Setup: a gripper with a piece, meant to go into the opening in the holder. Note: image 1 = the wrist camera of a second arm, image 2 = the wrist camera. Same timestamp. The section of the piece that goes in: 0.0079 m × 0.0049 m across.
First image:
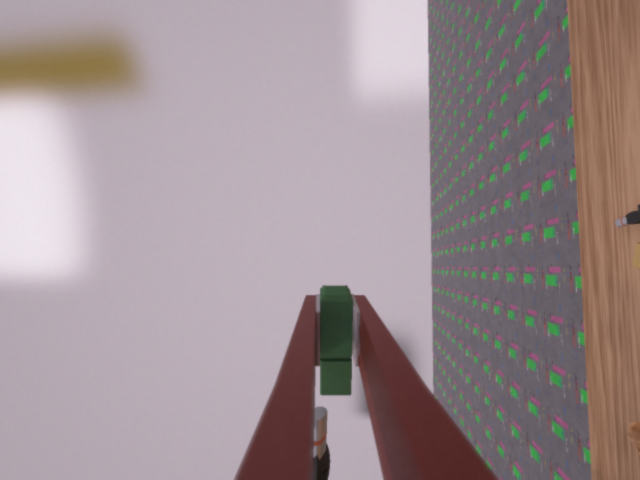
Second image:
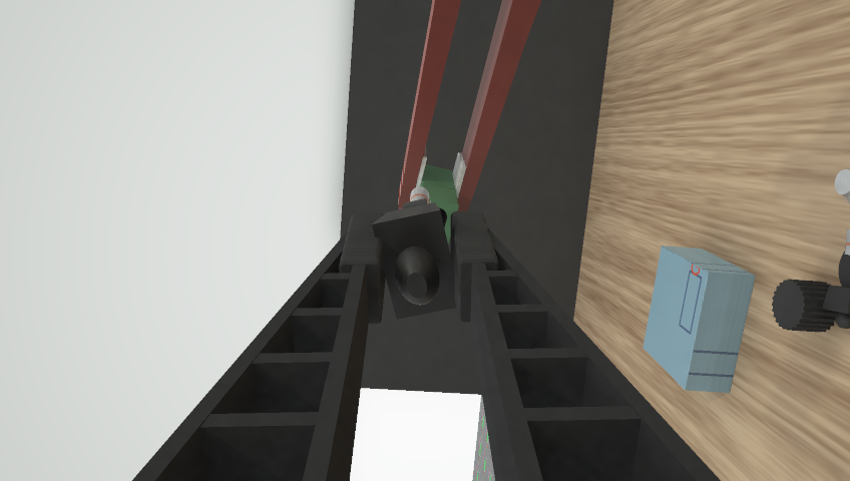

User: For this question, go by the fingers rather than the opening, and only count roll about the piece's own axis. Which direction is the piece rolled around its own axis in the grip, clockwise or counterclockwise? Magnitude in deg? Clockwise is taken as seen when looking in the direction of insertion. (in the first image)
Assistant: 12 degrees counterclockwise
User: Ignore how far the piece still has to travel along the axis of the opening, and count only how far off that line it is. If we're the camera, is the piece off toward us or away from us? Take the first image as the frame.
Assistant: toward us
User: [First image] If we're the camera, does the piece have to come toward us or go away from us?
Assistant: away from us
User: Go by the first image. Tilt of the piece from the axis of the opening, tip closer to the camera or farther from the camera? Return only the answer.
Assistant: farther
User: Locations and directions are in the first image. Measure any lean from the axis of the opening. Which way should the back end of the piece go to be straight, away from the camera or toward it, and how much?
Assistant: Away from the camera, 3 degrees.
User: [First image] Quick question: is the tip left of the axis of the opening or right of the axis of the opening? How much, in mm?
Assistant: 5.7 mm left
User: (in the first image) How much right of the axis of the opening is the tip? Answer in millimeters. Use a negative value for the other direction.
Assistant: -5.7
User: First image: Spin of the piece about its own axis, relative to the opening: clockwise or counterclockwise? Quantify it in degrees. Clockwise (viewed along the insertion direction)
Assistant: 26 degrees counterclockwise
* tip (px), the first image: (318, 412)
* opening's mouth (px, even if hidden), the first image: (335, 383)
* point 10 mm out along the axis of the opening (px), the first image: (334, 408)
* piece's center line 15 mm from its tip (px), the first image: (316, 453)
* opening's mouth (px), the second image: (435, 222)
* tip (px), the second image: (421, 200)
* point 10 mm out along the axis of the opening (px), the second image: (436, 235)
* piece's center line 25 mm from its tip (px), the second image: (419, 230)
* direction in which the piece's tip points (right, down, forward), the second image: [0.01, -0.35, 0.94]
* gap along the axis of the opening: 6.1 mm
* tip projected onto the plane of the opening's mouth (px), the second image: (420, 193)
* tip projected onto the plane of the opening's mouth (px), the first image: (318, 396)
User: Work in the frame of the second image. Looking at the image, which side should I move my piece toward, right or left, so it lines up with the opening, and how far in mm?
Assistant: Right, 3.5 mm
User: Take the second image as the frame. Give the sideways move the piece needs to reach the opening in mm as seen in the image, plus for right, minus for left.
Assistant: +3.5 mm
